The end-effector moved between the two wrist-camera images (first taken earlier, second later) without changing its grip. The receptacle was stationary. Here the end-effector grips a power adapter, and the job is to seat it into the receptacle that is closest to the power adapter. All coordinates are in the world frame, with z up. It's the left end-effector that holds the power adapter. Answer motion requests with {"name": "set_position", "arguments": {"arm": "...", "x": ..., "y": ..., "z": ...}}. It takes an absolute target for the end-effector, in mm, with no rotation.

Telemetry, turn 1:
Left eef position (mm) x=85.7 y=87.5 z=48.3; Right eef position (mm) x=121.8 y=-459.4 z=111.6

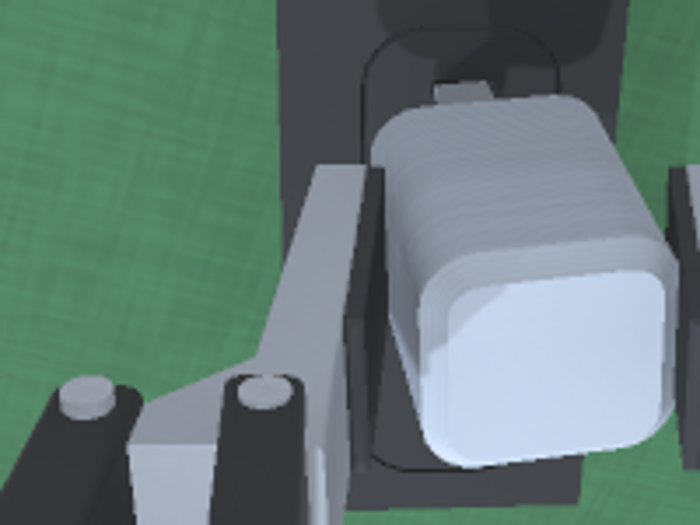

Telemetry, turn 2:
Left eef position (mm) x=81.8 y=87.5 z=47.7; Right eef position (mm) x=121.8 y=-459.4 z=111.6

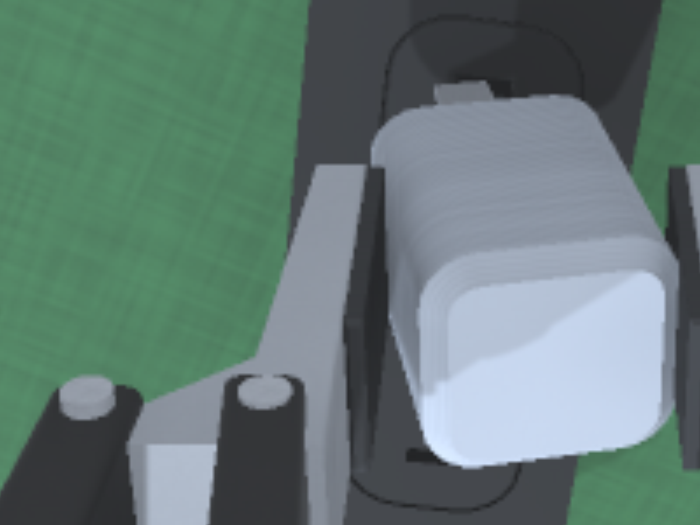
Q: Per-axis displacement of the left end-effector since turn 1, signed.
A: x=-3.9 y=0.0 z=-0.6
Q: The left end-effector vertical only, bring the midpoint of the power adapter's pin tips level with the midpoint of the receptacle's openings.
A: {"name": "set_position", "arguments": {"arm": "left", "x": 81.8, "y": 87.5, "z": 46.8}}
